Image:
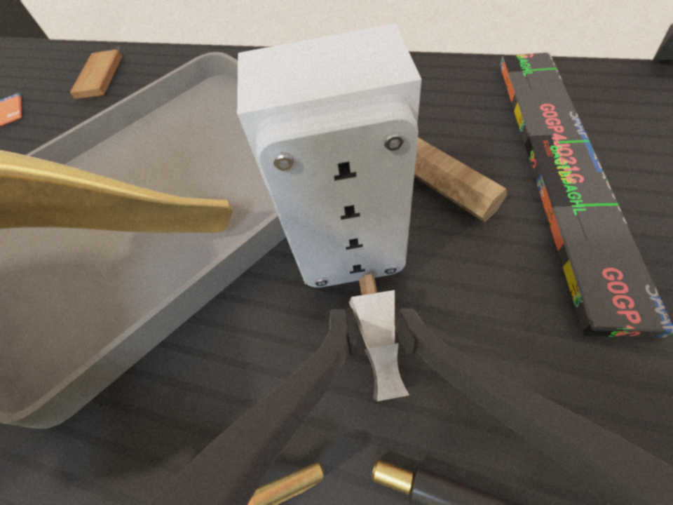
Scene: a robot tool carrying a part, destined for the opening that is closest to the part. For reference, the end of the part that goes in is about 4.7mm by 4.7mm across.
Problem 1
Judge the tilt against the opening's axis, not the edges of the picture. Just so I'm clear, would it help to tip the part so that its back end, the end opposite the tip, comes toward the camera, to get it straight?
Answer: Yes

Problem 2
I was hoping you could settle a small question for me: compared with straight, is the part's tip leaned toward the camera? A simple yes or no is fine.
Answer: Yes

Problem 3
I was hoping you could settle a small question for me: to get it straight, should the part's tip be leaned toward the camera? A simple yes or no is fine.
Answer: No

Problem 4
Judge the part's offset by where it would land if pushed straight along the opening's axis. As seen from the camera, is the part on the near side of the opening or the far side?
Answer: near

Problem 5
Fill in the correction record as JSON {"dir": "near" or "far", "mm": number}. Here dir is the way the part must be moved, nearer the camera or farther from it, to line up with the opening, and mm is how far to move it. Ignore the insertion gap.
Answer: {"dir": "far", "mm": 2.9}

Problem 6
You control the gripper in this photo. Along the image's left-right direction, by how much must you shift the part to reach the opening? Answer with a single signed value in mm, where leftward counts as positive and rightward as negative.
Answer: +2.6 mm

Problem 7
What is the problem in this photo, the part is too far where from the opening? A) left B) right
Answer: B
